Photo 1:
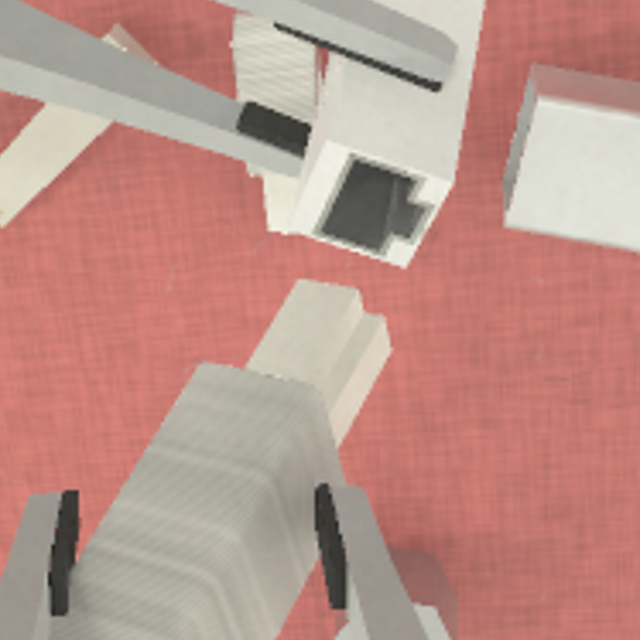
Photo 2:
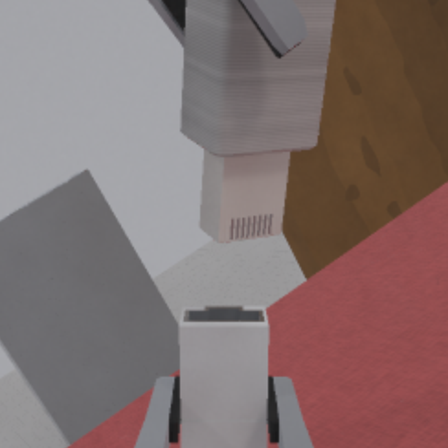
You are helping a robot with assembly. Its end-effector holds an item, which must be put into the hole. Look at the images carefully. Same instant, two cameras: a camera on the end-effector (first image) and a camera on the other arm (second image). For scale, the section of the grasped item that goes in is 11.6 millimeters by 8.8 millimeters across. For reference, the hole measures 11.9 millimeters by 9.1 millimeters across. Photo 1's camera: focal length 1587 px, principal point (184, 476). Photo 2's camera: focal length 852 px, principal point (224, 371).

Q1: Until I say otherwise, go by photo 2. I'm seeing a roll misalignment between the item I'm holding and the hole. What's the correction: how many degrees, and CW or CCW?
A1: 28.6° CW

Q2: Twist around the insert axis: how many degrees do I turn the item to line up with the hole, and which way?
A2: 28.6°, clockwise

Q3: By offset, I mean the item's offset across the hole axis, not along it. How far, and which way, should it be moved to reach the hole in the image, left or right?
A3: 2.6 mm left

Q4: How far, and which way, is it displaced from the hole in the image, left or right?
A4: 2.6 mm right

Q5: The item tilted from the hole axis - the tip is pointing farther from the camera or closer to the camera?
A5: Farther

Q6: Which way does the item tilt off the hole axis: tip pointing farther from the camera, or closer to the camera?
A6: Farther

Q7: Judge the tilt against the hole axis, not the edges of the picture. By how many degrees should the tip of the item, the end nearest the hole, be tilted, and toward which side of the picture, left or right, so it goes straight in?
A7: 4.3° to the right
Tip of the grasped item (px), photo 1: (339, 322)
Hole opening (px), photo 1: (367, 206)
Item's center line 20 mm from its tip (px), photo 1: (255, 468)
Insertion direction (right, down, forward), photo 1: [0.21, -0.81, 0.54]
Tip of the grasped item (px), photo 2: (240, 232)
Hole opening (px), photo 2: (223, 315)
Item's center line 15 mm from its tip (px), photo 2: (248, 141)
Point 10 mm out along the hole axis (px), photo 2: (223, 256)
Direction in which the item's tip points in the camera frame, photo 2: [-0.07, 0.85, 0.52]
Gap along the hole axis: 14.1 mm
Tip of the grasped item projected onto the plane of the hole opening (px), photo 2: (239, 315)
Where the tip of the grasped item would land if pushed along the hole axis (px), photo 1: (360, 222)

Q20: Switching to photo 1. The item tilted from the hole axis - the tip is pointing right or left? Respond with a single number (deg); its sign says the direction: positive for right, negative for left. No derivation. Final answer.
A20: 14.3

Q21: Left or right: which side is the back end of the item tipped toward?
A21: Left
